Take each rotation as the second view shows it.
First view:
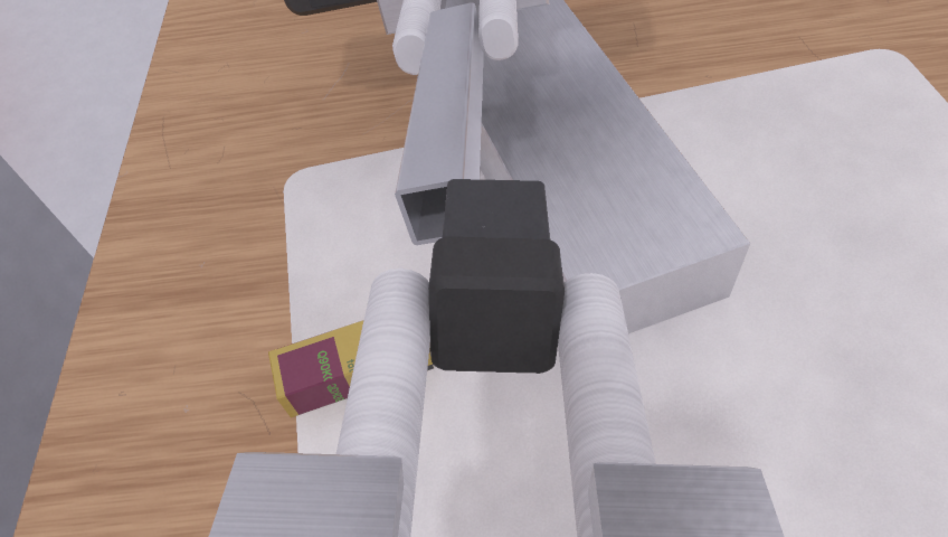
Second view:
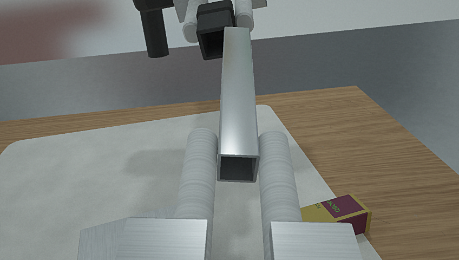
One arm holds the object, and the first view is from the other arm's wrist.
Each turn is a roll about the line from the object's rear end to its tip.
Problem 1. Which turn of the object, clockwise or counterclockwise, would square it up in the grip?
counterclockwise
